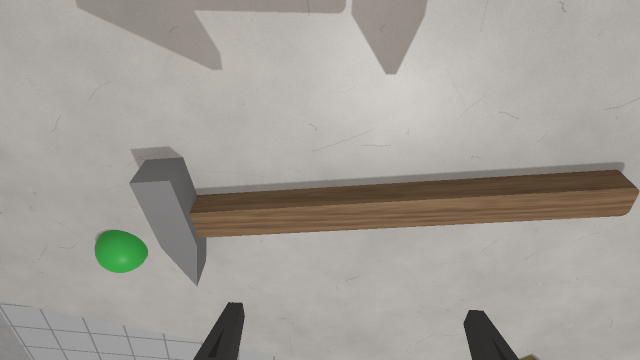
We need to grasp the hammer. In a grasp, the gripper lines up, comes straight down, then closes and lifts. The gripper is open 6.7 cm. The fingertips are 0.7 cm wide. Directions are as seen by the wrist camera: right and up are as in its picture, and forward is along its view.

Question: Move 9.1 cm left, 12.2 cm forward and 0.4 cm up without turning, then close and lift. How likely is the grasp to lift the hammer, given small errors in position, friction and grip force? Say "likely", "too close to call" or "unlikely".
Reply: likely

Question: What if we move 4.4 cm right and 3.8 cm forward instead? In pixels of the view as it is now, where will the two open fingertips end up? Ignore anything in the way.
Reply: [372, 277] and [540, 282]

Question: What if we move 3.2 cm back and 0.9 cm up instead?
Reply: [215, 319] and [523, 329]

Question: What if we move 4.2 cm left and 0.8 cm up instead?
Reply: [105, 283] and [326, 290]

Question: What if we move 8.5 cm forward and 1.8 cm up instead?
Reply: [276, 221] and [403, 225]
